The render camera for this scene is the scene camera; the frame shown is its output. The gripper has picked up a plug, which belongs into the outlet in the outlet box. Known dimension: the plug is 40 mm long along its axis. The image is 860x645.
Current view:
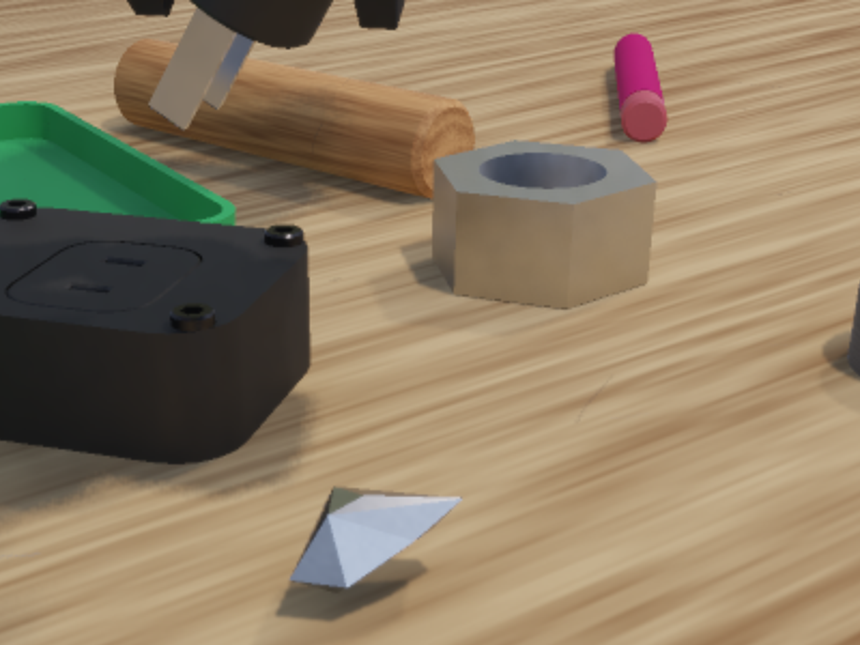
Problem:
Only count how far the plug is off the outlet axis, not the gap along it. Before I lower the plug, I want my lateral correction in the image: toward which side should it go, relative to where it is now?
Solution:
The left.

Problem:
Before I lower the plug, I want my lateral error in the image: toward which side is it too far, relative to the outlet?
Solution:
The right.

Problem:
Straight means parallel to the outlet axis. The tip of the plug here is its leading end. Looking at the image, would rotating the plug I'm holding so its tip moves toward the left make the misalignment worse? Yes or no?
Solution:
Yes

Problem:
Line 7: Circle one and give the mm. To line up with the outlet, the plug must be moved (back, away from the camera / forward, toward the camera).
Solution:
Back, away from the camera, 6.8 mm

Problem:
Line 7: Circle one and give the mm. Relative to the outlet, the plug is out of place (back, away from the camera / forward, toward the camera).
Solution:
Forward, toward the camera, 6.8 mm

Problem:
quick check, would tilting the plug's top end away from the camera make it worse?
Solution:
no
